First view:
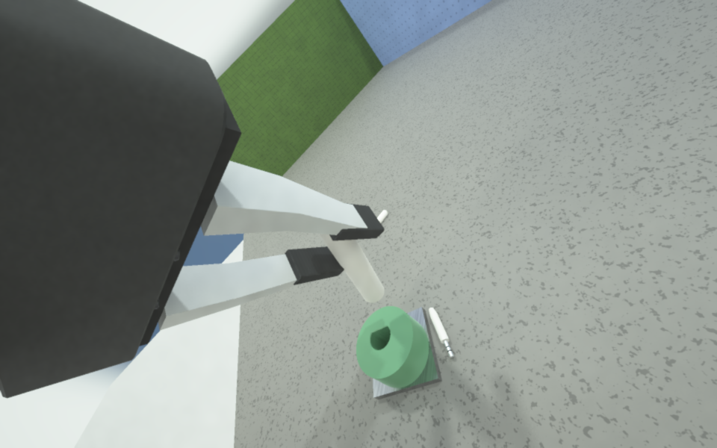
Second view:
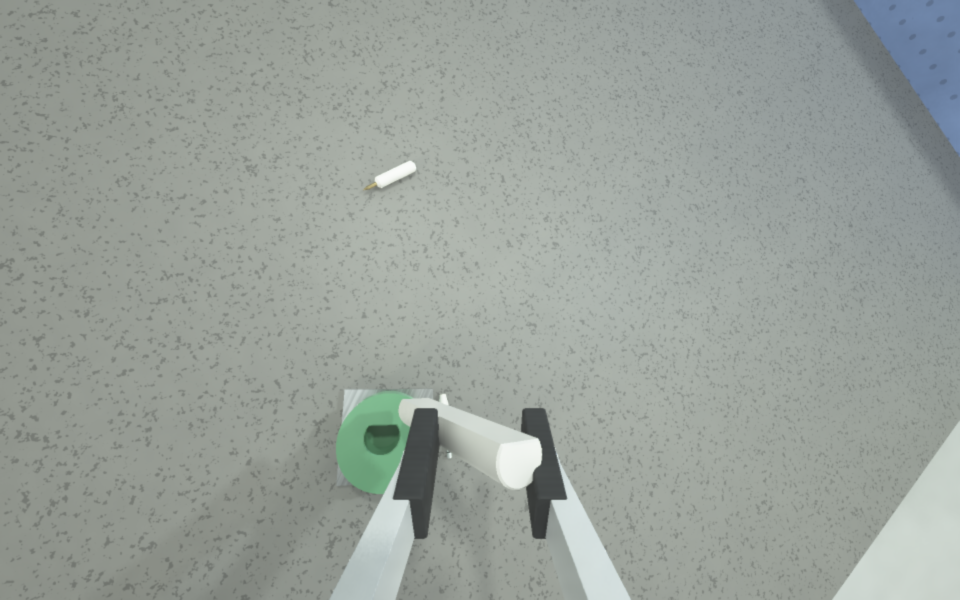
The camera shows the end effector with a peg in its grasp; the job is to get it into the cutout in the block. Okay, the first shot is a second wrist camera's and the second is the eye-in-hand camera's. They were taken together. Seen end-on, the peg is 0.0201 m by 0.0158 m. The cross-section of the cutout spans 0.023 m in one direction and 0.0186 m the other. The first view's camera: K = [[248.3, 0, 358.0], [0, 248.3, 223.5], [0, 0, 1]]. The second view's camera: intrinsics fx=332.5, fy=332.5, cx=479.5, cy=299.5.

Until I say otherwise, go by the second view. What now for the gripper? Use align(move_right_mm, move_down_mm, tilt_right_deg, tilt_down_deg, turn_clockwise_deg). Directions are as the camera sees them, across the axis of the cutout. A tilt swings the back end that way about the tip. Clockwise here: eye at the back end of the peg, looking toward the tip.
align(-18.9, 21.1, -18, -4, 0)
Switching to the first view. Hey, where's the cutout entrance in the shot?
[379, 336]
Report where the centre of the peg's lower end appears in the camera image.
[373, 293]
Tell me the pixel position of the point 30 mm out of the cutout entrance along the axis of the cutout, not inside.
[358, 322]
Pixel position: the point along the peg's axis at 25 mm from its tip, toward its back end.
[364, 277]
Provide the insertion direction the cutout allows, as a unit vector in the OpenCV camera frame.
[0.64, 0.61, 0.47]
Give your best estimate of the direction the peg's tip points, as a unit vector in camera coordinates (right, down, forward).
[0.37, 0.69, 0.62]
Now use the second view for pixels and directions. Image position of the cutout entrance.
[382, 436]
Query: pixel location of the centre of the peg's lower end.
[414, 408]
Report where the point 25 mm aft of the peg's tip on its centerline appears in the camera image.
[431, 416]
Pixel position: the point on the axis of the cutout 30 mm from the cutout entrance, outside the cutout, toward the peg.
[379, 447]
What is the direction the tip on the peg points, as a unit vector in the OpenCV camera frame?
[-0.53, 0.10, 0.84]
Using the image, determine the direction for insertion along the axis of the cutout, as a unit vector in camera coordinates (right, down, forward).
[-0.24, 0.20, 0.95]
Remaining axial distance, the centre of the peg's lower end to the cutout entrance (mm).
31.0 mm
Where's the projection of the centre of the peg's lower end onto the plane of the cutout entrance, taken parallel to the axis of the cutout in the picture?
[412, 403]
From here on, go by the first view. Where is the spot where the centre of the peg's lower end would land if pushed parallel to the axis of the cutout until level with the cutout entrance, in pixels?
[393, 308]
